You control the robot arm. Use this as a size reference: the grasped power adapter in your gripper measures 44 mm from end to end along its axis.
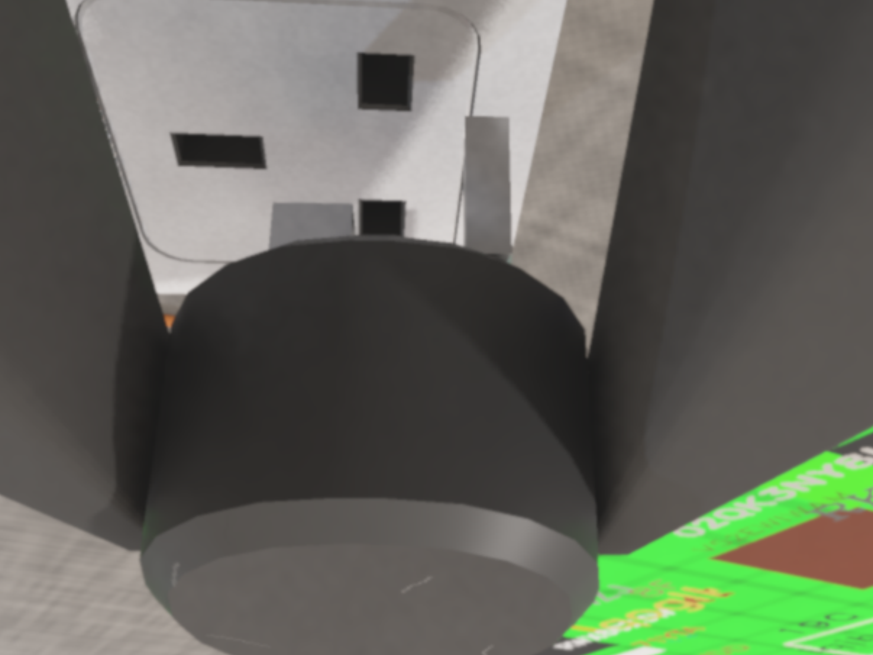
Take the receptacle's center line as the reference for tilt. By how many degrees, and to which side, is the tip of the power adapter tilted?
2° to the right

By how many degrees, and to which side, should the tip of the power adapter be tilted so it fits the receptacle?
2° to the left

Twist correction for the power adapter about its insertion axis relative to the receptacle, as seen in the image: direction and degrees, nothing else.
clockwise 3°

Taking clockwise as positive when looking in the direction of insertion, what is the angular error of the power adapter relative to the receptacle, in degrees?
-3°

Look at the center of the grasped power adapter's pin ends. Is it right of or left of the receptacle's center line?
right

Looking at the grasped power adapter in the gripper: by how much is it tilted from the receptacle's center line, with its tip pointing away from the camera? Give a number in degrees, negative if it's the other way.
4

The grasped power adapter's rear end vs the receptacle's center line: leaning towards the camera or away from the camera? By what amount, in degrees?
towards, 4°
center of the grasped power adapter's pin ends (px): (388, 213)
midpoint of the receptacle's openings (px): (292, 154)
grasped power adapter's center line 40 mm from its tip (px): (375, 580)
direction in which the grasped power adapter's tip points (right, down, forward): [0.00, -0.91, 0.42]
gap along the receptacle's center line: 7 mm
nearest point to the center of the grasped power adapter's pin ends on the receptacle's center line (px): (289, 214)
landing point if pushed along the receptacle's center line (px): (388, 153)
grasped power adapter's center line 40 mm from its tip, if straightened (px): (386, 589)
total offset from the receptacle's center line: 10 mm
